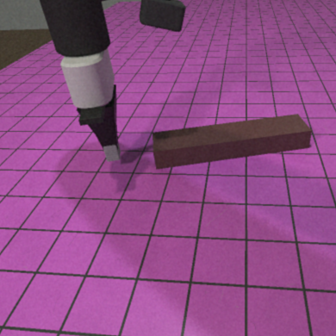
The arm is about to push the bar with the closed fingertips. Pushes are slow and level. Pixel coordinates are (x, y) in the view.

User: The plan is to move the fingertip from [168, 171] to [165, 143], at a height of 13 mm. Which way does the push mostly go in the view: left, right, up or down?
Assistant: up

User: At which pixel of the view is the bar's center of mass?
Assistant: [230, 140]

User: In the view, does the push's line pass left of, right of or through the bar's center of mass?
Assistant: Left of it

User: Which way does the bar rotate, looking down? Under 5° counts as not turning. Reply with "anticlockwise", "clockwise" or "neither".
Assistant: clockwise
